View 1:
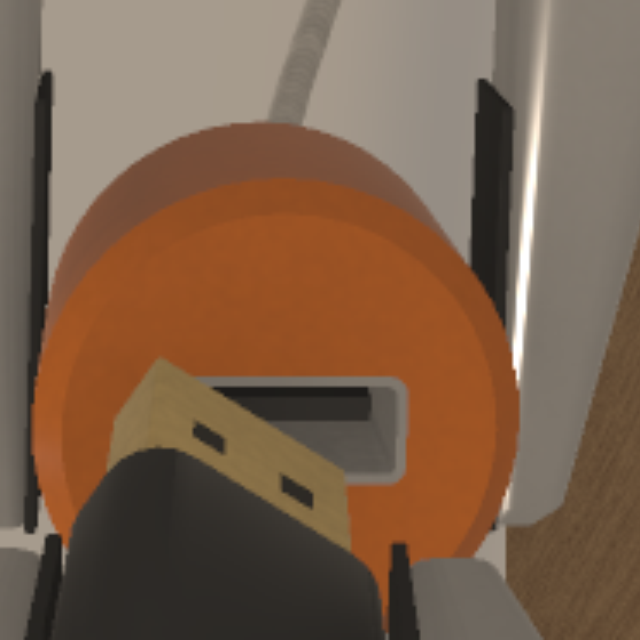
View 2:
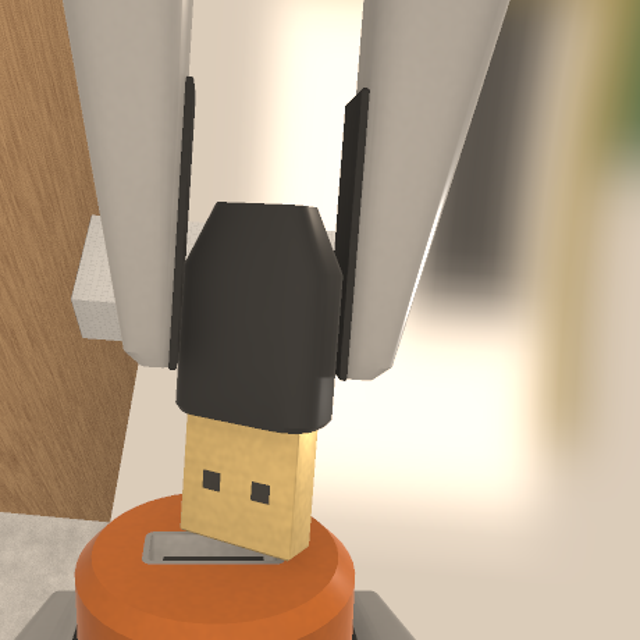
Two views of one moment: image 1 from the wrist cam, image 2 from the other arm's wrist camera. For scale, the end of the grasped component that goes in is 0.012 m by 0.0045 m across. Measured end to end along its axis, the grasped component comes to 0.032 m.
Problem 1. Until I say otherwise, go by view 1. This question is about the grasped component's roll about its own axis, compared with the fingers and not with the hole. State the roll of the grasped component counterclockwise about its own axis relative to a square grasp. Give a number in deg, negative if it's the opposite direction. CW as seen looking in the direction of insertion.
-32
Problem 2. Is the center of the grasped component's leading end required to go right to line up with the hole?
yes
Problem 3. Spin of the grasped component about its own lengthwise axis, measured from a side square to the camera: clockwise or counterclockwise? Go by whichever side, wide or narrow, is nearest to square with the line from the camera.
clockwise
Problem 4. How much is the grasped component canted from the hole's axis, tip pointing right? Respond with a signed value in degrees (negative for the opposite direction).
+5
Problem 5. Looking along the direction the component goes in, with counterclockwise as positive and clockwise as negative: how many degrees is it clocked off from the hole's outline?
-32°
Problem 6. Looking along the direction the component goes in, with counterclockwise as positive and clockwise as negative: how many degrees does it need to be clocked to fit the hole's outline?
32°
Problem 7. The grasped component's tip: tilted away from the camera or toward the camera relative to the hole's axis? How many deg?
7 degrees toward
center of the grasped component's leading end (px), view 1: (230, 445)
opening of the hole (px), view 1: (283, 430)
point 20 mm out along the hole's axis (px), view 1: (320, 582)
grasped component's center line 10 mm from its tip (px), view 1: (226, 544)
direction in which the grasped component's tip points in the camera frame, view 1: [-0.02, -0.16, 0.99]
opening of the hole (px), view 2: (213, 547)
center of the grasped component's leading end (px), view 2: (243, 538)
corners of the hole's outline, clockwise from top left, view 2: (151, 534), (275, 534), (279, 561), (147, 561)
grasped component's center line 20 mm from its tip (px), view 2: (257, 333)
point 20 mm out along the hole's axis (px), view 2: (213, 347)
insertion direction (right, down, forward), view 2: [0.00, 0.97, 0.23]
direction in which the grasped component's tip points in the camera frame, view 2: [-0.06, 0.99, 0.09]
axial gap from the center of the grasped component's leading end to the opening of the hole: 0.6 mm
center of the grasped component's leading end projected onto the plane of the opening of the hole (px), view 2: (243, 544)
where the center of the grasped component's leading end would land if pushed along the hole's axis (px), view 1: (229, 441)
